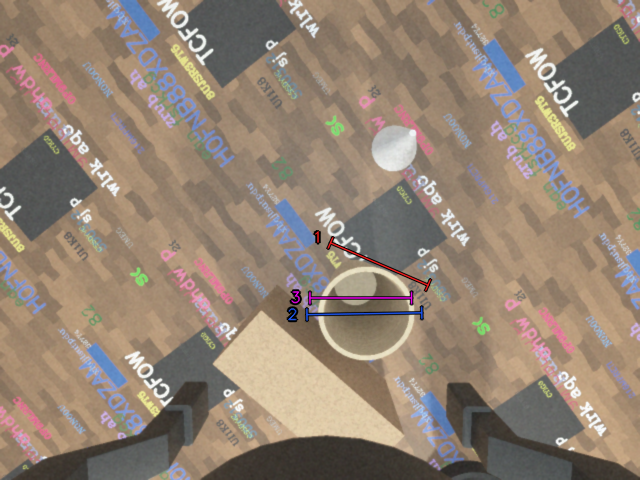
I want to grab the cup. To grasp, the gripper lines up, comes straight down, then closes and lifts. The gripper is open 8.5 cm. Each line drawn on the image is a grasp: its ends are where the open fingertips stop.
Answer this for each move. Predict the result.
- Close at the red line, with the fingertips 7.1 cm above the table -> It slips out as the fingers close.
